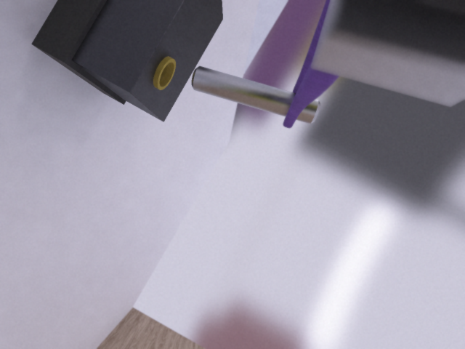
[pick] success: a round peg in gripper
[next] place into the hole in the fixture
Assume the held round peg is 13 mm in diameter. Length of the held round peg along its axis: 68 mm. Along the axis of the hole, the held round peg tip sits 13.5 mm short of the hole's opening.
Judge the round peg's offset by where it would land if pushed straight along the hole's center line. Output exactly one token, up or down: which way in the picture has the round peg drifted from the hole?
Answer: up
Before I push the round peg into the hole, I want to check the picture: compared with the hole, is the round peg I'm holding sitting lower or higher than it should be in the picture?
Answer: higher
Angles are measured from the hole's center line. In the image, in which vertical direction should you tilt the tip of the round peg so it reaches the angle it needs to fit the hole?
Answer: Up
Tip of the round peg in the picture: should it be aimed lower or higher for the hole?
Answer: higher
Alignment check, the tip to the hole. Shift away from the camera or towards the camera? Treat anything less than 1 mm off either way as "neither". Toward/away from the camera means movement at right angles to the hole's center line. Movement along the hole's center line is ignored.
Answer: Towards
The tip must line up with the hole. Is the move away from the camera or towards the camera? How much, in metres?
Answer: Towards, 0.0025 m
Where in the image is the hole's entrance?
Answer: x=166, y=74
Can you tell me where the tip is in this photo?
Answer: x=194, y=77
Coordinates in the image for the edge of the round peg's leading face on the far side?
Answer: x=197, y=79
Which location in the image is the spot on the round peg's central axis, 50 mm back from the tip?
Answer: x=283, y=103
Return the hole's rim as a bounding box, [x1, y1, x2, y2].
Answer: [159, 62, 174, 86]
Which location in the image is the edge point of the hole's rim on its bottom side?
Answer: x=161, y=86
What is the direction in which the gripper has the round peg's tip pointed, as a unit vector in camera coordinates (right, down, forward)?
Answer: [-0.95, -0.29, 0.06]
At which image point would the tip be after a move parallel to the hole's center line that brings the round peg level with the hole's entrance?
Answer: x=173, y=65
